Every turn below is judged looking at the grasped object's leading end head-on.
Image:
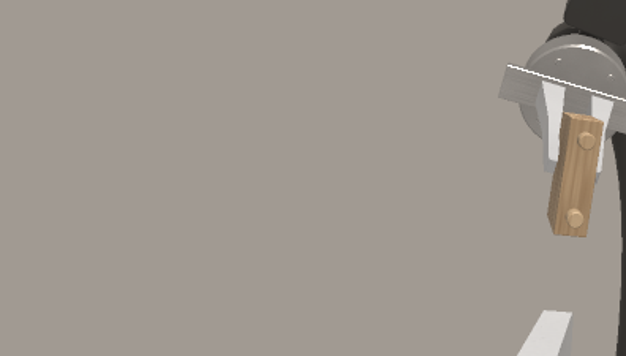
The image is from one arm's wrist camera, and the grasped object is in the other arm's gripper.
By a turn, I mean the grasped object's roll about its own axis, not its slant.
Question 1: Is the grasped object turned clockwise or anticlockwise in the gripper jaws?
anticlockwise
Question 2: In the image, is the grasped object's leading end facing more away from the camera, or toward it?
toward
